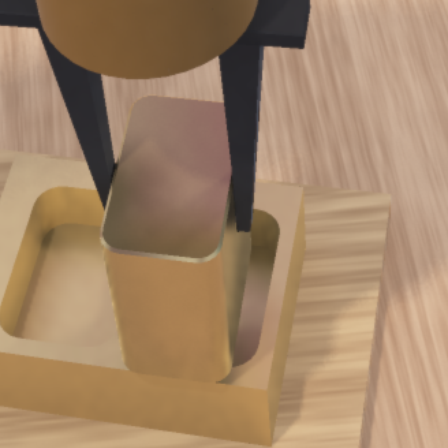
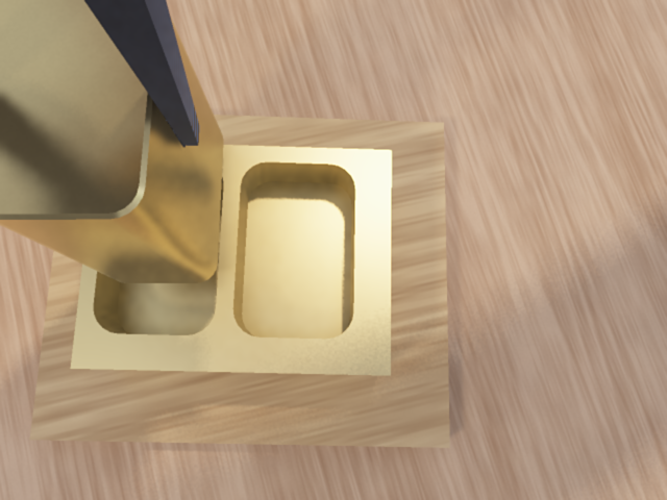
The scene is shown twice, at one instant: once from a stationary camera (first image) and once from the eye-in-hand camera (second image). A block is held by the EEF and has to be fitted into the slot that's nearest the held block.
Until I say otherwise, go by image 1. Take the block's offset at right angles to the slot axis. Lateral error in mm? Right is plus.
-8 mm
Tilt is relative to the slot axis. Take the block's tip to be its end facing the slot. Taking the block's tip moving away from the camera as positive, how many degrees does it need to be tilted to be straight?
-3.0°
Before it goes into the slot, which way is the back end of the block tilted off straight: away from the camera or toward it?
The back end is tilted 3.0° toward the camera.
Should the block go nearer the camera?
No
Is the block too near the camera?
Yes
